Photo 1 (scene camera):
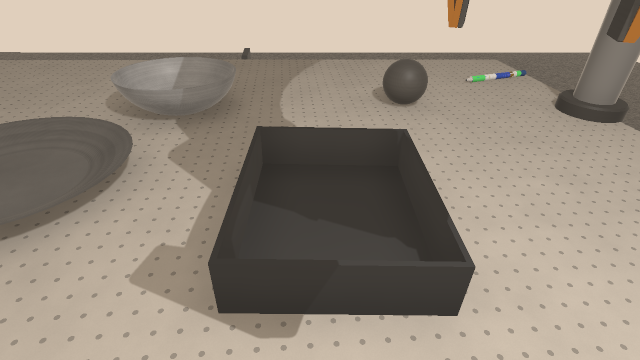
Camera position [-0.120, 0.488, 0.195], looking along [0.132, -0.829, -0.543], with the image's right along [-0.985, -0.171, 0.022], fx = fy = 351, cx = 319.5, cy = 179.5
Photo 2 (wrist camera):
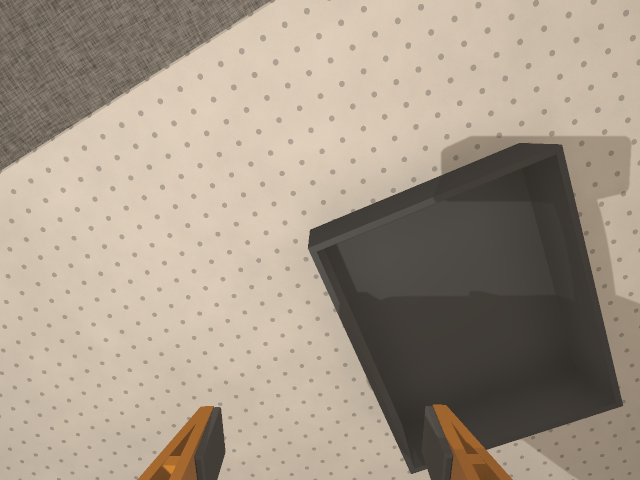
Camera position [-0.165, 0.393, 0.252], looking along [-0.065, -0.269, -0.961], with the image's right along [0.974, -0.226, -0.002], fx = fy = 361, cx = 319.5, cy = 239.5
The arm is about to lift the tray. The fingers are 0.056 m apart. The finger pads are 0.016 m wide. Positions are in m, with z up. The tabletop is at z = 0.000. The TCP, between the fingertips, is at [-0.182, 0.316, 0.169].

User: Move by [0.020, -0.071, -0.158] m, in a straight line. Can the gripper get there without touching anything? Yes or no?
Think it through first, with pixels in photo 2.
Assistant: Path of the gripper's tip: [323, 428] to [368, 335]
Height above the table: 0.169 m to 0.011 m
Nothing is in the way.
Answer: Yes
